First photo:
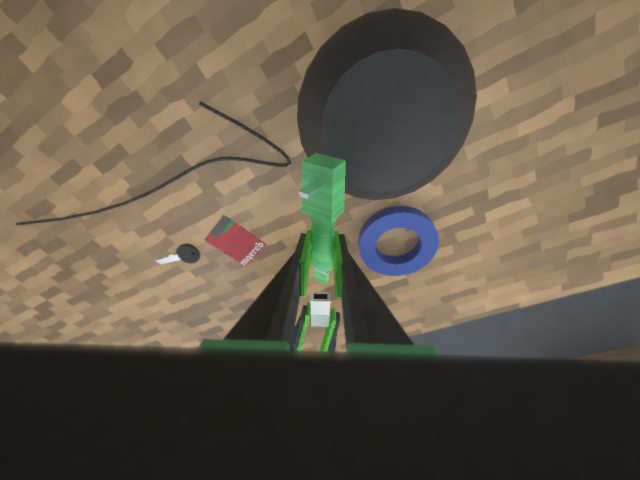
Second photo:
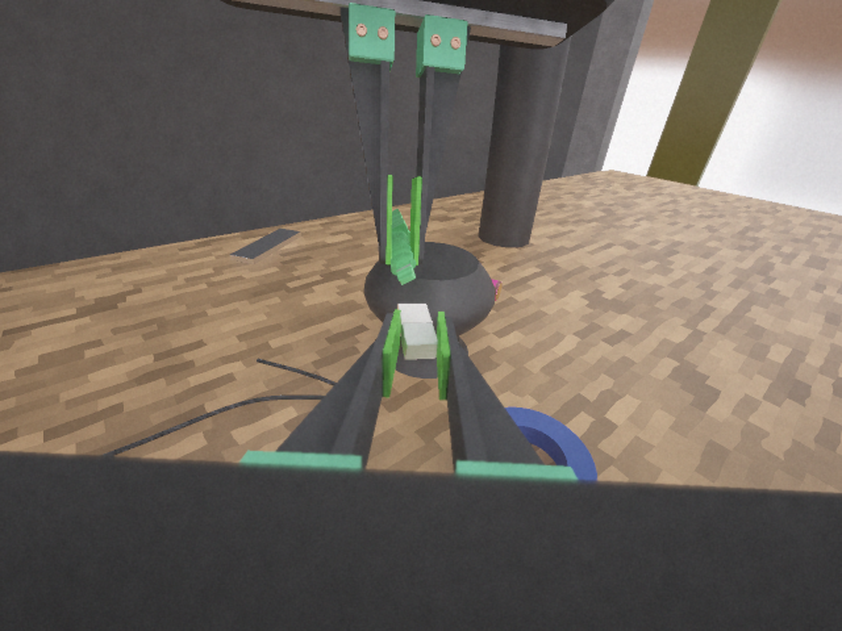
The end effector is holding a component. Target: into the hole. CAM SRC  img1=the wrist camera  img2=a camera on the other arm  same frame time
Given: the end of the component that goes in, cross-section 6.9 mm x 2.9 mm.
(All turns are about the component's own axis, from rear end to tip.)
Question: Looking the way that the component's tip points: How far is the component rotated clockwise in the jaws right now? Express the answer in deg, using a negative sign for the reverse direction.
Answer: 30.9
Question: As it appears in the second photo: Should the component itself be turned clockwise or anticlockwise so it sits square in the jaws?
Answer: clockwise
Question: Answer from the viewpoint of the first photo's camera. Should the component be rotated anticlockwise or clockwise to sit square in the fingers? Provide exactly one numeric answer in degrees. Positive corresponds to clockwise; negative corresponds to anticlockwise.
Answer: -30.9
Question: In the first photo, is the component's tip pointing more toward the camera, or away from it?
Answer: away
